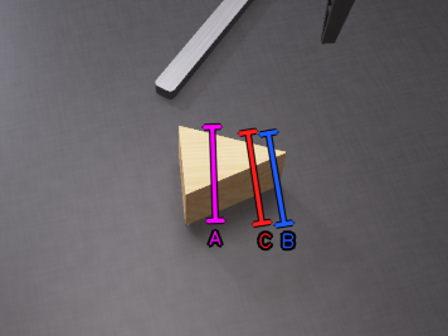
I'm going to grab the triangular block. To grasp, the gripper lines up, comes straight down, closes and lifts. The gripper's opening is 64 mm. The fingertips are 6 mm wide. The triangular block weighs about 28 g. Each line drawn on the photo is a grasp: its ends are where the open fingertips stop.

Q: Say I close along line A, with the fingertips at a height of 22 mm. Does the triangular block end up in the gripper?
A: Yes.
